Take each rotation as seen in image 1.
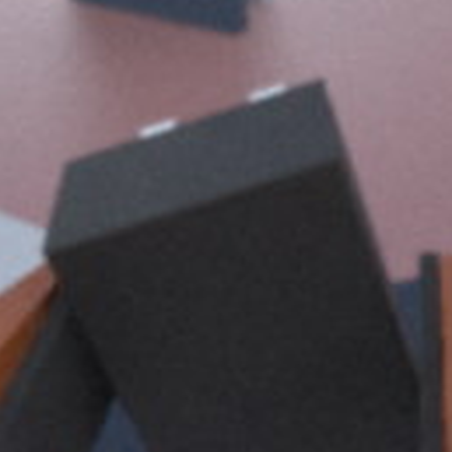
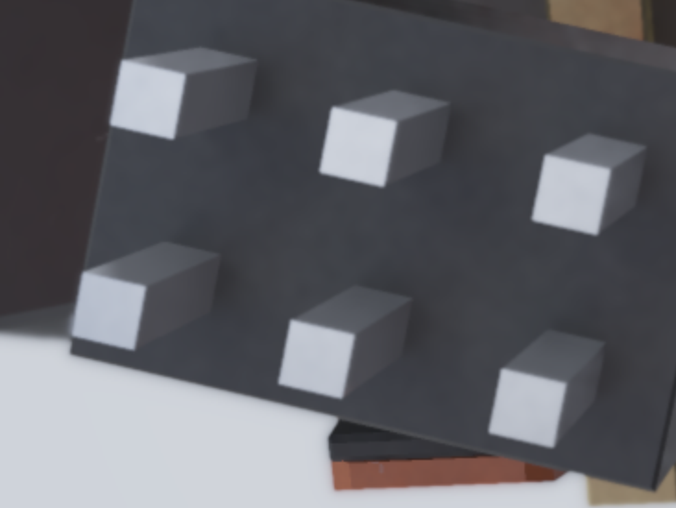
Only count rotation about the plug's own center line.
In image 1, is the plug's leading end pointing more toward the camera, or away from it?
away
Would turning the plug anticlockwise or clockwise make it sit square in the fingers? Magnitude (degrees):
15 degrees clockwise
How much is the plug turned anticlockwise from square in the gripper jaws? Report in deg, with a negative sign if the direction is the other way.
15
